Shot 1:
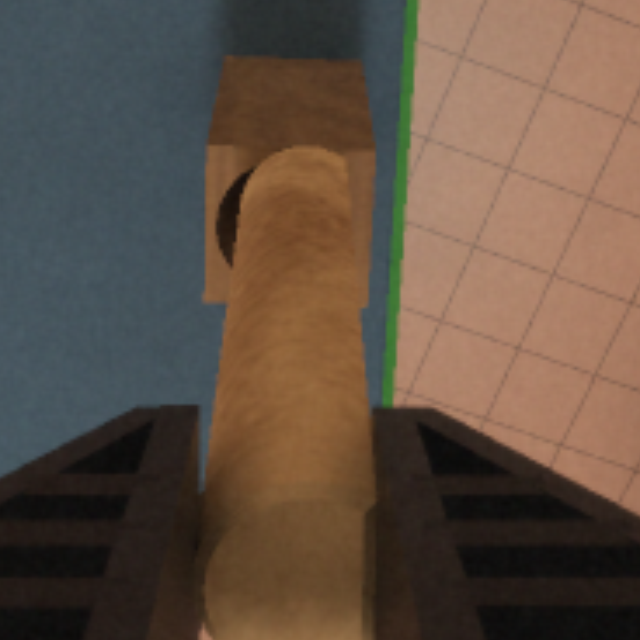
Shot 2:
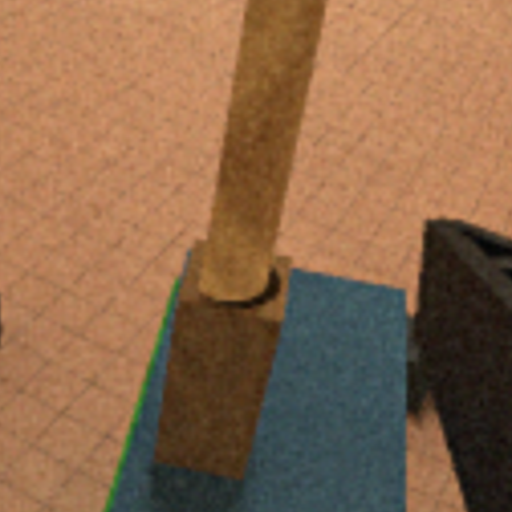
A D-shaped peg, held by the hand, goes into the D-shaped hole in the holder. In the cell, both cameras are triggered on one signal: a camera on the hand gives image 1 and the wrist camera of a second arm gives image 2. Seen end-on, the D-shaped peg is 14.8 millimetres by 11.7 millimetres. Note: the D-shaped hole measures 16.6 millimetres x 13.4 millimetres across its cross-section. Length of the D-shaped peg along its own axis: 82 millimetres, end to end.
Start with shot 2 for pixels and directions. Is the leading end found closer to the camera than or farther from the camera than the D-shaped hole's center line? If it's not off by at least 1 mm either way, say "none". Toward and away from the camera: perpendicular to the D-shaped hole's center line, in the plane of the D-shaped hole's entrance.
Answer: Closer

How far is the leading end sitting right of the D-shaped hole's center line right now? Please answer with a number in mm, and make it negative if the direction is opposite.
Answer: -2

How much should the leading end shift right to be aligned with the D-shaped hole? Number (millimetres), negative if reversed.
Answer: 2
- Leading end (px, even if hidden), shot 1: [306, 208]
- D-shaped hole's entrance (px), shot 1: [288, 228]
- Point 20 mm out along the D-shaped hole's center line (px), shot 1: [287, 291]
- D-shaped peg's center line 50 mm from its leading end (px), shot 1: [307, 387]
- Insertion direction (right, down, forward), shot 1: [-0.01, -0.37, 0.93]
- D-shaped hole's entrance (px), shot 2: [237, 278]
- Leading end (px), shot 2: [225, 277]
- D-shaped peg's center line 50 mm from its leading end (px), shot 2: [272, 23]
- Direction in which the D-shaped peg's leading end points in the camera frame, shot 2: [-0.14, 0.83, 0.53]
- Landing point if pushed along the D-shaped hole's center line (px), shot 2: [224, 286]
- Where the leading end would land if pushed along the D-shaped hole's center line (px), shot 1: [306, 201]
